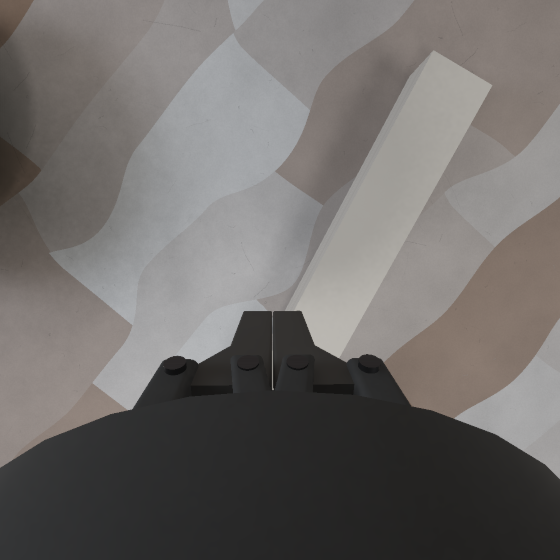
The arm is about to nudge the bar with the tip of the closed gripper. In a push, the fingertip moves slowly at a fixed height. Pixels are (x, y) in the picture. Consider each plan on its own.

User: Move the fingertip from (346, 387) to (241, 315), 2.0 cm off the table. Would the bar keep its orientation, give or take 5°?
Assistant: No

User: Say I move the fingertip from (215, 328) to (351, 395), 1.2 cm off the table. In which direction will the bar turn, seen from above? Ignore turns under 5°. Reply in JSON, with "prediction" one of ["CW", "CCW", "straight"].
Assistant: {"prediction": "CCW"}

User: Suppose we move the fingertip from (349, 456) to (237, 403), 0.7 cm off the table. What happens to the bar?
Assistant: It slides, and turns clockwise by about 15° (seen from above).

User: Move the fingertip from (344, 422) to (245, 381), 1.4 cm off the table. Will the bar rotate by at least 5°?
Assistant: Yes.

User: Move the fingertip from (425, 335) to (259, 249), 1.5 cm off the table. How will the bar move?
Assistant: It slides, and turns clockwise by about 35° (seen from above).

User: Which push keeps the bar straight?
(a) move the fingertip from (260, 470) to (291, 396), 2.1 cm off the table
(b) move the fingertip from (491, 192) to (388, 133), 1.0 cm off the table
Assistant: (a)
